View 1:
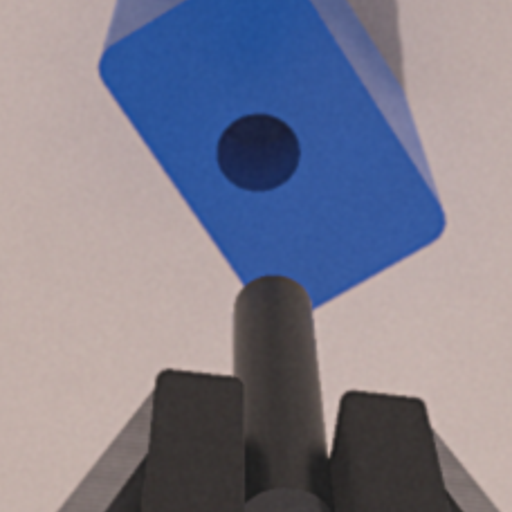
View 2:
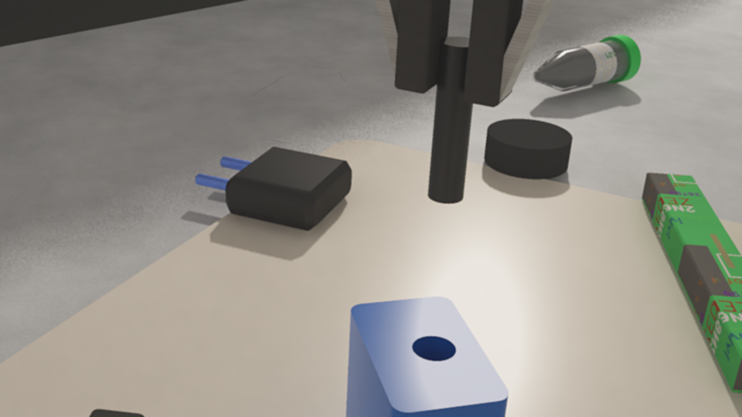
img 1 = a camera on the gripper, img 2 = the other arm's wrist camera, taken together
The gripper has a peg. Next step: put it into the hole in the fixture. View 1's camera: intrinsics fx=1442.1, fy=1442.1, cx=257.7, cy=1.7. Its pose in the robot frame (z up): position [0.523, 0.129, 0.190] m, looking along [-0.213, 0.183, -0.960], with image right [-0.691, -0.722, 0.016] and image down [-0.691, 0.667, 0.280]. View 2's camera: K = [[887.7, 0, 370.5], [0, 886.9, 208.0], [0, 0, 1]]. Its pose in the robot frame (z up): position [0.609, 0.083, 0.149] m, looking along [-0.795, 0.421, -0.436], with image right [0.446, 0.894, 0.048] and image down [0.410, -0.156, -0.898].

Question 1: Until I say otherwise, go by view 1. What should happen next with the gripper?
It's lined up and straight, so guide it straight in.
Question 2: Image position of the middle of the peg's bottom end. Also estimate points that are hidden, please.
(272, 310)
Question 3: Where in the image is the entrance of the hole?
(258, 153)
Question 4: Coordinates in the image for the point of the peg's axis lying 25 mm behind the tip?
(282, 479)
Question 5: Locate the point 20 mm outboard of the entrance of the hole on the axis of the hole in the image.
(261, 229)
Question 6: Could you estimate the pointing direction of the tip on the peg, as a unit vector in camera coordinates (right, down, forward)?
[-0.02, -0.28, 0.96]
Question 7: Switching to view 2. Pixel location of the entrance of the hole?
(434, 348)
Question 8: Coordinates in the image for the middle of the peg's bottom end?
(445, 196)
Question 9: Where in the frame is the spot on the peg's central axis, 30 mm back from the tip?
(459, 47)
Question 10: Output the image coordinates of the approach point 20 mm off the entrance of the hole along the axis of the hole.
(441, 266)
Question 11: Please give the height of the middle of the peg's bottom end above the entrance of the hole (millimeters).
35.6 mm
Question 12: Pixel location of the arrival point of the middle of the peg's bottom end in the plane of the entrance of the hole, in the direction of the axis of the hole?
(431, 346)
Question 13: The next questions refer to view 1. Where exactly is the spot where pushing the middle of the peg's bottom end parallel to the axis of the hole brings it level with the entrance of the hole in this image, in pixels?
(264, 157)
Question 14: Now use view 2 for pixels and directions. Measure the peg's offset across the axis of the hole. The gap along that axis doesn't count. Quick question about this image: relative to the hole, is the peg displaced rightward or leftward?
It's displaced leftward.
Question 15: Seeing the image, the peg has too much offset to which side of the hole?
The left
